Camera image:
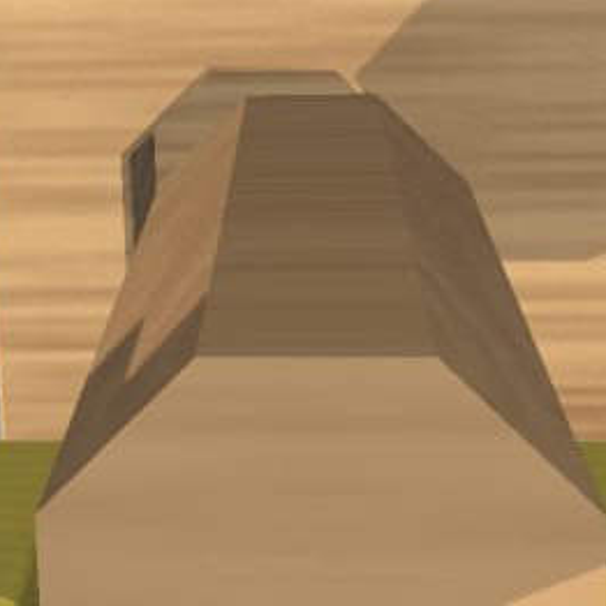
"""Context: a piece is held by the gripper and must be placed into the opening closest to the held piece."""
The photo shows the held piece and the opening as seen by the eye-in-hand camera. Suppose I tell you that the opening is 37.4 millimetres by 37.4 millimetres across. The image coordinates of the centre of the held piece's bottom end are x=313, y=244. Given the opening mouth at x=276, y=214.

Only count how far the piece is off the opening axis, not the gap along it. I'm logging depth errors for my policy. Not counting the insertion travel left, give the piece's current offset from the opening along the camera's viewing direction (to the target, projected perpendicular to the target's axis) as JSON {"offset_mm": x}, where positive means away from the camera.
{"offset_mm": -0.9}
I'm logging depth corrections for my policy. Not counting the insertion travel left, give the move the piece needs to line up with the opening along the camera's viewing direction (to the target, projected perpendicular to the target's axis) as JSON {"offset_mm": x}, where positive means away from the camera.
{"offset_mm": 0.9}
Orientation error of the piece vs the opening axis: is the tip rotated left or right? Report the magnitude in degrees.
0°
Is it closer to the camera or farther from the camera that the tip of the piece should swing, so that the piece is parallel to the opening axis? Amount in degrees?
4° closer
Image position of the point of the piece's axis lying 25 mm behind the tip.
x=314, y=318
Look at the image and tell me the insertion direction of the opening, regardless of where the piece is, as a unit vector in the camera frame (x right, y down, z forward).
[0.06, -0.23, 0.97]
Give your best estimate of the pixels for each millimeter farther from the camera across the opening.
7.4
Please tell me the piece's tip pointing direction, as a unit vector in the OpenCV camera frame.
[0.06, -0.17, 0.98]
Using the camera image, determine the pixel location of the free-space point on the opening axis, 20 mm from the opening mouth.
x=273, y=274
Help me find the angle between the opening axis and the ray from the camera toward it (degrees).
20
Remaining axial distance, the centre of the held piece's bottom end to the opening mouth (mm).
12.6 mm
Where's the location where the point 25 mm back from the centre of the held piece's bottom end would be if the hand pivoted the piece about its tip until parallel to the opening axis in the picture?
x=314, y=332
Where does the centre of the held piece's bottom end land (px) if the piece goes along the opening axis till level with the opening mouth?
x=312, y=208
